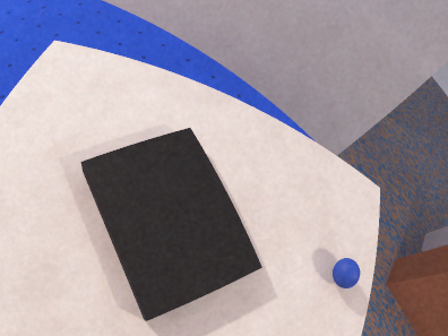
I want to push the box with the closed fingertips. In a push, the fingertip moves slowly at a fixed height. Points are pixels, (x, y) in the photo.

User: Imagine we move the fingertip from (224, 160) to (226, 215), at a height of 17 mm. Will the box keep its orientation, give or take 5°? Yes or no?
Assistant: No
